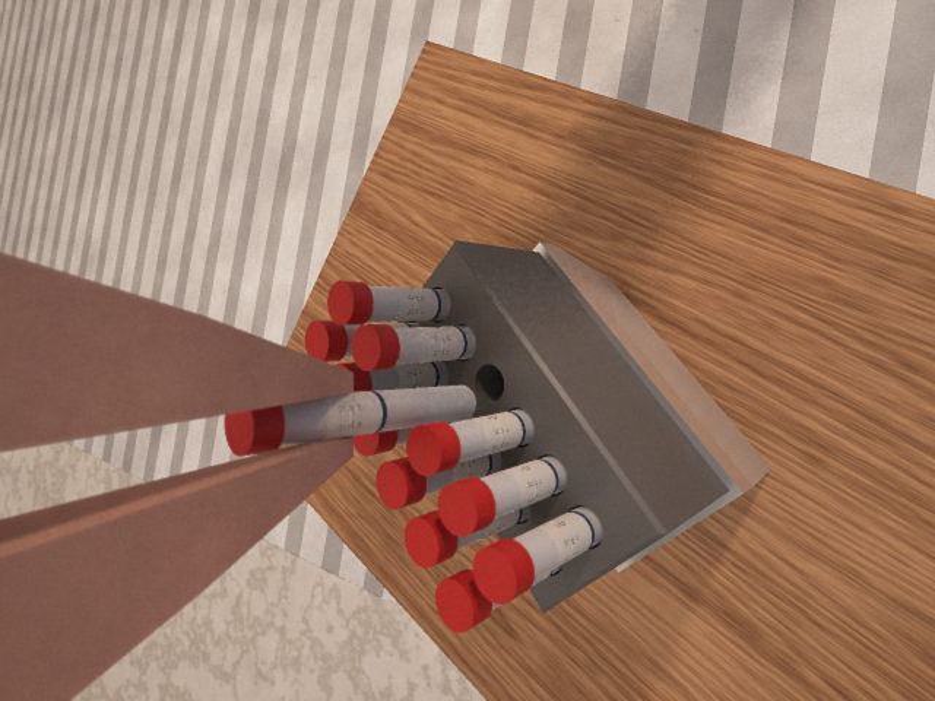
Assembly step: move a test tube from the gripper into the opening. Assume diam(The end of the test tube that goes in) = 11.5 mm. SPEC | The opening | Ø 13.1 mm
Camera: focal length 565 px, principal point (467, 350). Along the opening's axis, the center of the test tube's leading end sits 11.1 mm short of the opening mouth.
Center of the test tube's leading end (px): (464, 402)
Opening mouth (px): (489, 383)
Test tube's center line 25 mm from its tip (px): (407, 408)
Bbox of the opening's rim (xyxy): [474, 364, 504, 402]
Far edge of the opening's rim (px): (475, 385)
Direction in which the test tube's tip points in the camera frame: [0.66, 0.00, 0.75]
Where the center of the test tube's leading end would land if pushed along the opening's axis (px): (486, 398)
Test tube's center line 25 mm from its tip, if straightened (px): (406, 412)
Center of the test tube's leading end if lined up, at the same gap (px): (467, 386)
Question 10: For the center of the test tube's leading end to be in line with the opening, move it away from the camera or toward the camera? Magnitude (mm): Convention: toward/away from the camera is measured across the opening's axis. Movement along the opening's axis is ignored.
Toward, 2.4 mm
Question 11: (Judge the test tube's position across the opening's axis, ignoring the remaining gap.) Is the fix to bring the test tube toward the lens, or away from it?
Toward the lens, 2.4 mm.
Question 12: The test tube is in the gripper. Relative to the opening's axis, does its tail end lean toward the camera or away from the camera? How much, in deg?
Toward, 1°
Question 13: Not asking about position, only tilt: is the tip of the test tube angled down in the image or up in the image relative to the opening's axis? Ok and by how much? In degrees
Down, 2°
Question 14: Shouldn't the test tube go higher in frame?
Yes
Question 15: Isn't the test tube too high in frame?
No
